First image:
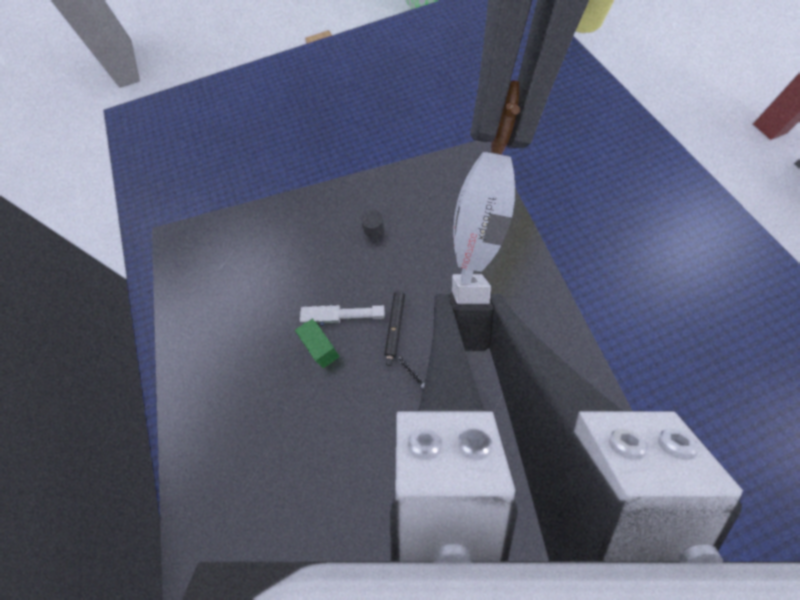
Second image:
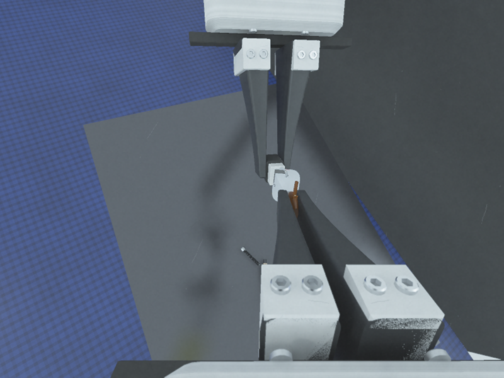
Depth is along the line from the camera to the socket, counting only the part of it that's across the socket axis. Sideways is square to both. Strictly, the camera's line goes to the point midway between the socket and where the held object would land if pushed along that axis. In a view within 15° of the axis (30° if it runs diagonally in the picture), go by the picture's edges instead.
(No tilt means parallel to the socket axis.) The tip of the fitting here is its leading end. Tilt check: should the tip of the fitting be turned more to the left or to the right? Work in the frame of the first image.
right

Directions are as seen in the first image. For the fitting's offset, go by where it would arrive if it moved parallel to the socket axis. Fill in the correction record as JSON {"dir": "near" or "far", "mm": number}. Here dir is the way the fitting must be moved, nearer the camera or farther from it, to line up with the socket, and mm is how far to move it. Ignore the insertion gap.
{"dir": "far", "mm": 4}

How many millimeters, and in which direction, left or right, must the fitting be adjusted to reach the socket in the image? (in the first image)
2 mm, right

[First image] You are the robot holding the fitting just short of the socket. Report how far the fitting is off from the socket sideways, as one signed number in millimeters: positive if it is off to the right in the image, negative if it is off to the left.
-2 mm
